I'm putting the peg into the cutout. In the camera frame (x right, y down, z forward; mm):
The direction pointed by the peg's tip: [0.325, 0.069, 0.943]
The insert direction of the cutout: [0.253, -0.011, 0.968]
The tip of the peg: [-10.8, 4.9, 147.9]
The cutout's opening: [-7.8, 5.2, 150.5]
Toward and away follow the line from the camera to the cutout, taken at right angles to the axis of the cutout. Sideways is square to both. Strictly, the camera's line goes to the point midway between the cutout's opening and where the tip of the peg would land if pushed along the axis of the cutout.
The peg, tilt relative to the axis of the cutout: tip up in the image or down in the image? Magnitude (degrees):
Down, 5°
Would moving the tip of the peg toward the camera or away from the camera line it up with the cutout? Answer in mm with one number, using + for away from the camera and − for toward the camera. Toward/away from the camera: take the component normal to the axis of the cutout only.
-2
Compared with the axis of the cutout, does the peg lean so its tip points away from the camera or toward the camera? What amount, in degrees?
Toward, 4°
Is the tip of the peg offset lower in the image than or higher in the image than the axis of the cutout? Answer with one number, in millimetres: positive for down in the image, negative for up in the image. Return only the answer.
-1
